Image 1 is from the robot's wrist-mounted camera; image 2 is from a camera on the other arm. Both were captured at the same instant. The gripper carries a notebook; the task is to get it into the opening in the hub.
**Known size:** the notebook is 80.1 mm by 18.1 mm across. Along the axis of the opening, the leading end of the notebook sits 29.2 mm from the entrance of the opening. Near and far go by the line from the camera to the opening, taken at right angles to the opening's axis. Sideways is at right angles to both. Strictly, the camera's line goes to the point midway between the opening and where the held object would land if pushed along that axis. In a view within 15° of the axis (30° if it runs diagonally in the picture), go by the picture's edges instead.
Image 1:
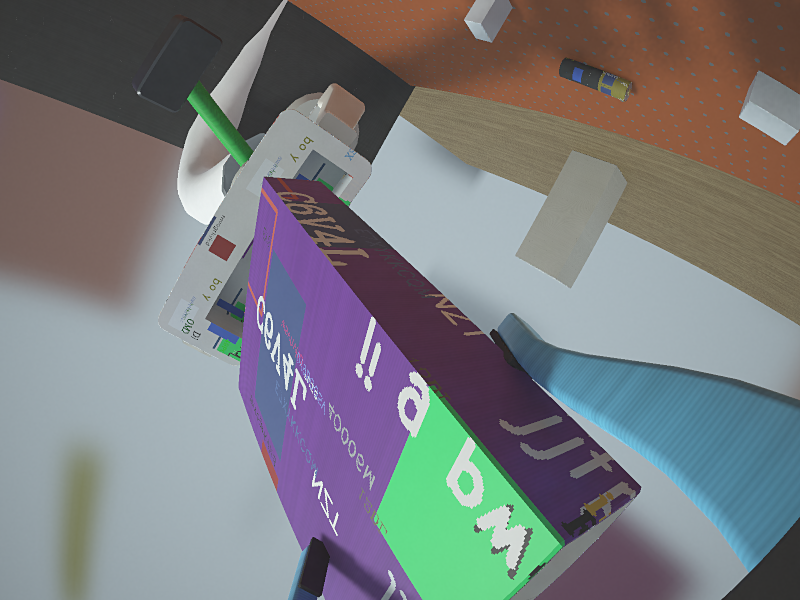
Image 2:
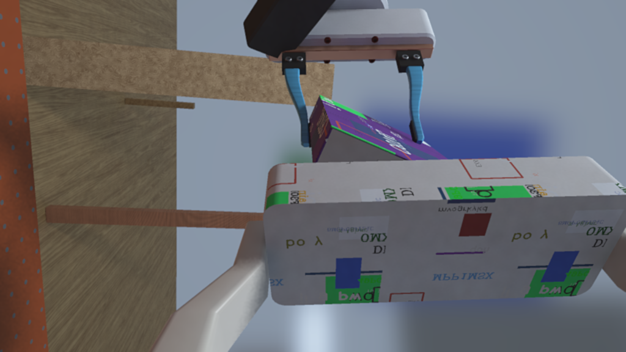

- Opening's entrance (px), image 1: (274, 249)
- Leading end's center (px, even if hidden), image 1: (272, 293)
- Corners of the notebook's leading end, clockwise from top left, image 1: (264, 176), (318, 181), (282, 381), (239, 385)
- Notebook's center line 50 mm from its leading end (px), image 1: (325, 395)
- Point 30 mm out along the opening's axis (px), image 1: (274, 276)
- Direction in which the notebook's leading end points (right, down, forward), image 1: [-0.48, -0.52, 0.71]
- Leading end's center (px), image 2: (410, 183)
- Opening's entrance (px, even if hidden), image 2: (413, 226)
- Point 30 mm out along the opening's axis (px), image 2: (396, 177)
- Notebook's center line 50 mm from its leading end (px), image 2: (386, 153)
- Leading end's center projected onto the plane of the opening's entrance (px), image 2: (429, 231)
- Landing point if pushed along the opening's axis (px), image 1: (272, 265)

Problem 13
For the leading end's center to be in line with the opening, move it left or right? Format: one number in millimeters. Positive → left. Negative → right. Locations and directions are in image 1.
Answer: -1

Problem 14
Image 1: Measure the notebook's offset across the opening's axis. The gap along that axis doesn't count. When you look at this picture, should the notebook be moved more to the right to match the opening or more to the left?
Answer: right

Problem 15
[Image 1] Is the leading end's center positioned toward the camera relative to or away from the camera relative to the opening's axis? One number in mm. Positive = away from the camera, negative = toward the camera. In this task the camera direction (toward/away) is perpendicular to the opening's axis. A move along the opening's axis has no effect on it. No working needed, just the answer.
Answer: 7

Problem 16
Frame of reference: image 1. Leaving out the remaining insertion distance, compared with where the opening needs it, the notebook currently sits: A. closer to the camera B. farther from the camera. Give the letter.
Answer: B

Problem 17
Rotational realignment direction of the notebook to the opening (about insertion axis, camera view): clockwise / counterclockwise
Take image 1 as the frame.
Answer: clockwise

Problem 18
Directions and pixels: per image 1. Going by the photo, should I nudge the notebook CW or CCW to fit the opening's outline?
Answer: Nudge it 24.8° CW.

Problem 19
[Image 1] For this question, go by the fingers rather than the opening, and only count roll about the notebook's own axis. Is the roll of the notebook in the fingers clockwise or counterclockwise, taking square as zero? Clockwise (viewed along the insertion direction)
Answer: Counterclockwise

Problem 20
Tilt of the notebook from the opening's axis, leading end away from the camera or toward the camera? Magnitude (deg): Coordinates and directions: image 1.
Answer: Toward, 9.3°

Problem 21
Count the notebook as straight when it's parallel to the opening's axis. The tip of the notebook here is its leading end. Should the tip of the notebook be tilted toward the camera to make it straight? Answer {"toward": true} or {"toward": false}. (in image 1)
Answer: {"toward": false}

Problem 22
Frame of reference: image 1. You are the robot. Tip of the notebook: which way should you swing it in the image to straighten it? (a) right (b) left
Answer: a

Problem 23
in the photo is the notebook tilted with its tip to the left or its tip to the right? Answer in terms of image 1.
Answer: left

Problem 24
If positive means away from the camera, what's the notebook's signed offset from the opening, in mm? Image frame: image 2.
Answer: +5 mm

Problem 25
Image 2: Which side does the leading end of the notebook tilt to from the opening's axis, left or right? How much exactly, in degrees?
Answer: Right, 6.6°
